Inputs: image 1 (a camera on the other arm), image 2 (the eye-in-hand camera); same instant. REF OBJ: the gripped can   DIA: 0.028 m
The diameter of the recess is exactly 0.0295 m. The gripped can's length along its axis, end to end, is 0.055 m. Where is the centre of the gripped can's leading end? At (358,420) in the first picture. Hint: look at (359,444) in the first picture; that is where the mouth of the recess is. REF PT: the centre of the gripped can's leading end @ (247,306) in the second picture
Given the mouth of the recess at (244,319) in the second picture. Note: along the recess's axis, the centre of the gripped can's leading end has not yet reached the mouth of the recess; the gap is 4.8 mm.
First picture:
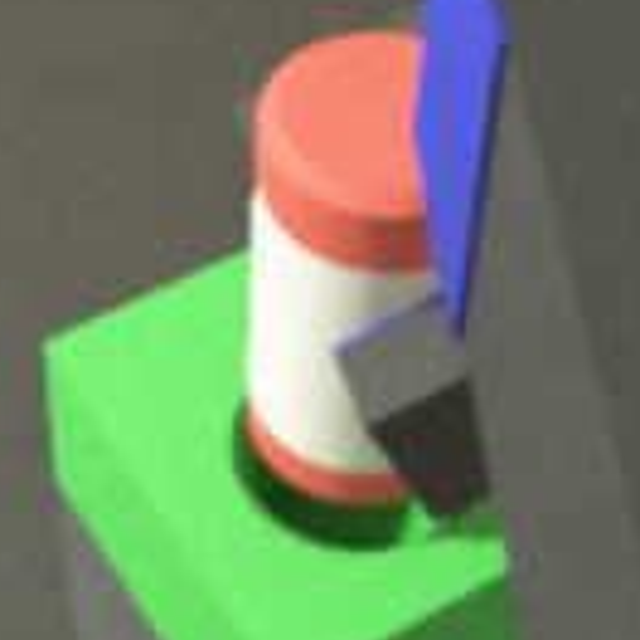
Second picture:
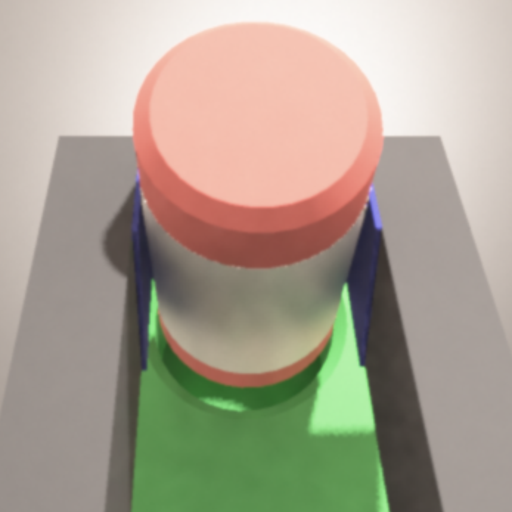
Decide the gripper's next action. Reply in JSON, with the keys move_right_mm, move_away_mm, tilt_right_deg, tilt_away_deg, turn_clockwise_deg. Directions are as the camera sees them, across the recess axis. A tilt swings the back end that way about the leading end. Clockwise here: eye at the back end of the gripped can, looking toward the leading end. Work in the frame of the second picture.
{"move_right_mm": -0.3, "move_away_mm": -0.2, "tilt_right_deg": 0, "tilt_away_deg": 0, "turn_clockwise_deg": 0}
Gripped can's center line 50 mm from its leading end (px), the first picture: (383,143)
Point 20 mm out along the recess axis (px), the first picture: (367,345)
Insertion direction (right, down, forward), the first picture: [-0.01, 0.73, 0.68]
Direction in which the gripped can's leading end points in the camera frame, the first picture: [-0.02, 0.73, 0.69]
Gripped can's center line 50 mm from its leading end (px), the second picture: (257,137)
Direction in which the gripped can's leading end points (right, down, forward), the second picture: [-0.06, 0.46, 0.89]
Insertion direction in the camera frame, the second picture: [-0.06, 0.46, 0.89]
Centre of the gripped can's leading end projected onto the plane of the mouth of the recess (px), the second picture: (246,317)
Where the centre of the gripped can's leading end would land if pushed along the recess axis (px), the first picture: (357,443)
